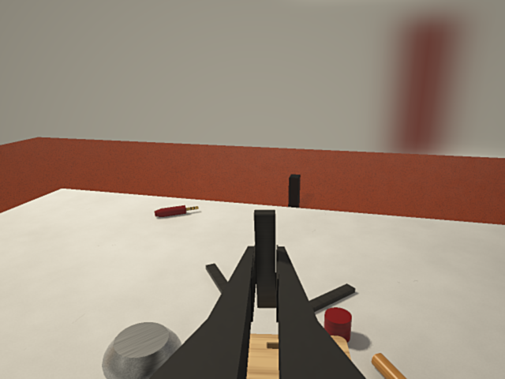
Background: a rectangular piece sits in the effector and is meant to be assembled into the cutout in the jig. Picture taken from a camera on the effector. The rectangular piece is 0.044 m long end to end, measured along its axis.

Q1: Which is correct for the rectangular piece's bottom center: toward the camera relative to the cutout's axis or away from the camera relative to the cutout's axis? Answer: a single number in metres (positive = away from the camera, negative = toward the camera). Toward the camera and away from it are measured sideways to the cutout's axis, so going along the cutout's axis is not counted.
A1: -0.0117
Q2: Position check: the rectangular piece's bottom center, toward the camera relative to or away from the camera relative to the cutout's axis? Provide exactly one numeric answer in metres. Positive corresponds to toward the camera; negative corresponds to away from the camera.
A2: 0.0117
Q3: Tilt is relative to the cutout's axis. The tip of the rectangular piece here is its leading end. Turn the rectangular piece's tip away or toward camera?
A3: toward
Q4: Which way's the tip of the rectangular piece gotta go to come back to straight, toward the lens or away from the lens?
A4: Toward
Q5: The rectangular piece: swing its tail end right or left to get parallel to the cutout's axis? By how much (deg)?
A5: right, 1°
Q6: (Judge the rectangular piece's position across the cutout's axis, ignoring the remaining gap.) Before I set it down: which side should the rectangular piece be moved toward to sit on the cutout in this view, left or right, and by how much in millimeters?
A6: Right, 4.2 millimeters
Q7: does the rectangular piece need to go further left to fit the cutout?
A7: no
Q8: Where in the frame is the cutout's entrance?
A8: [275, 345]
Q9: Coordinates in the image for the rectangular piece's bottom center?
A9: [266, 305]
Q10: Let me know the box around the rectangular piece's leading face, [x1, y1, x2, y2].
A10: [257, 302, 276, 308]
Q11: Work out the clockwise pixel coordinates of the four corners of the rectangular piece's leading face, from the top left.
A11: [257, 302], [276, 302], [276, 308], [257, 308]
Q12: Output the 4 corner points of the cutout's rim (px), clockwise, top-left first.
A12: [267, 342], [284, 342], [284, 348], [267, 348]
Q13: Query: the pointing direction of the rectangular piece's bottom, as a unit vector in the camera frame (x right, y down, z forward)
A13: [0.03, 0.89, 0.46]
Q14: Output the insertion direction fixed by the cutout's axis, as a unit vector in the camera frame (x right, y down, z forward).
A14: [0.01, 0.95, 0.30]
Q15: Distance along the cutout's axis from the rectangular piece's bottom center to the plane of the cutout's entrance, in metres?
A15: 0.0291 m
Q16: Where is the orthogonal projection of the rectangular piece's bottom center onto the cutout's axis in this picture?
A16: [276, 290]
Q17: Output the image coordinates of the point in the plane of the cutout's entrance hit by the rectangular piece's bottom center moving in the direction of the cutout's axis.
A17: [266, 363]
